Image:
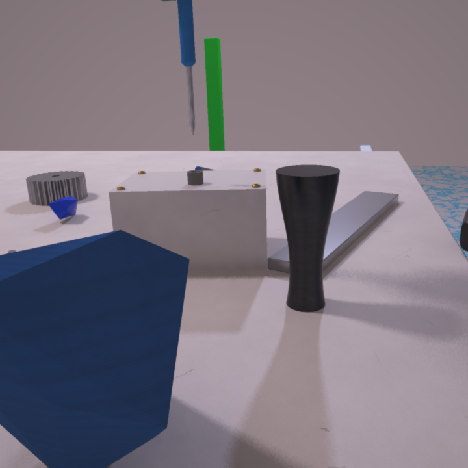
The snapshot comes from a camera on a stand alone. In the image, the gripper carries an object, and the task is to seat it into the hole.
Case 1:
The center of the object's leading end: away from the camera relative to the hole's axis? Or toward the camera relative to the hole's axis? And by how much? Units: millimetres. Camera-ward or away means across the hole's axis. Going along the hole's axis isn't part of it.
Hard to tell from this view: somewhere between 7.0 mm toward and 6.0 mm away. A closer look or another angle would help.
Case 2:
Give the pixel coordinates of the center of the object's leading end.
(192, 135)
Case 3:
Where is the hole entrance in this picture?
(195, 171)
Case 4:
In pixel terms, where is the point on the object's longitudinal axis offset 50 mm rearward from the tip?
(187, 39)
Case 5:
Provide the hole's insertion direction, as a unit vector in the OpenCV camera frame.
[0.03, 0.95, 0.30]
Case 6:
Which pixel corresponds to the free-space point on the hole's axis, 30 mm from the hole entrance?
(191, 117)
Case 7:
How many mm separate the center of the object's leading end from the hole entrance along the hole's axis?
20.4 mm
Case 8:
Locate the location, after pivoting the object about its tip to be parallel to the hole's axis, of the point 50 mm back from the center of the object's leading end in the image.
(187, 39)
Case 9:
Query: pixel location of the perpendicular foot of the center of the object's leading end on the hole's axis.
(192, 135)
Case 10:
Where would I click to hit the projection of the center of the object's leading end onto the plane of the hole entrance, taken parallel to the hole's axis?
(195, 171)
